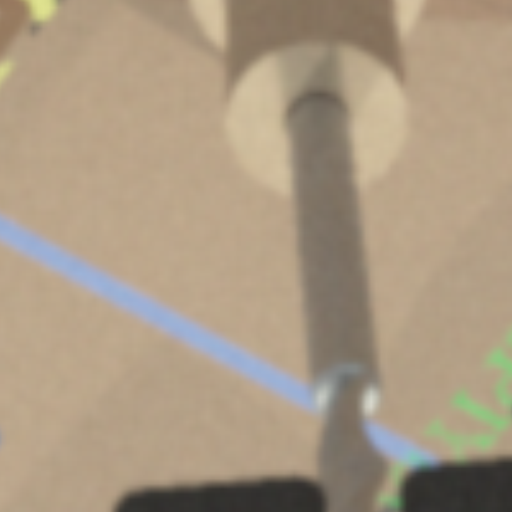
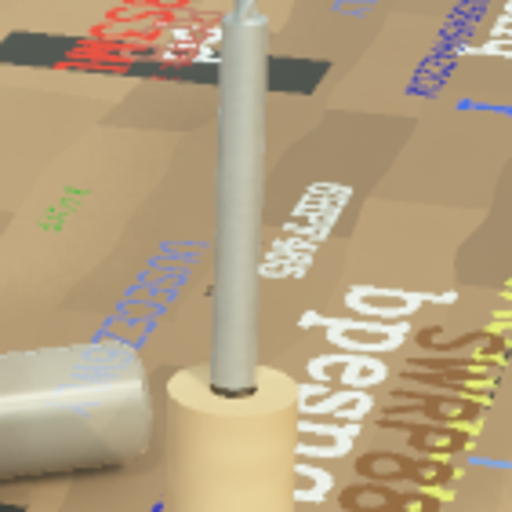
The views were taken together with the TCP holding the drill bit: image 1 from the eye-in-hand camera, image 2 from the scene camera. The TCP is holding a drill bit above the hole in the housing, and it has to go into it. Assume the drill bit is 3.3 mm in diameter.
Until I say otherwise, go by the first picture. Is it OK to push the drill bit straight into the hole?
Not yet. Swing the drill bit's tail end 3° away from the camera, pivoting on its leading end. Then guide it straight in.
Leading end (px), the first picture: [318, 121]
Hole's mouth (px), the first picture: [317, 121]
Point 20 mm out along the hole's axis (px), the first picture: [331, 337]
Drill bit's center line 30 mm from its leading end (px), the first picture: [350, 433]
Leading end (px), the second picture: [233, 385]
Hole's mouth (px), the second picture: [233, 388]
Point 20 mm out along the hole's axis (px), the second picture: [244, 123]
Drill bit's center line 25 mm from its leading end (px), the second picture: [244, 44]
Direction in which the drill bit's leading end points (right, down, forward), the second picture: [0.01, 0.94, 0.33]
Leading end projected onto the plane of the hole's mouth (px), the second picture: [233, 388]
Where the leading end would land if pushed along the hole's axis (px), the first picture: [317, 119]
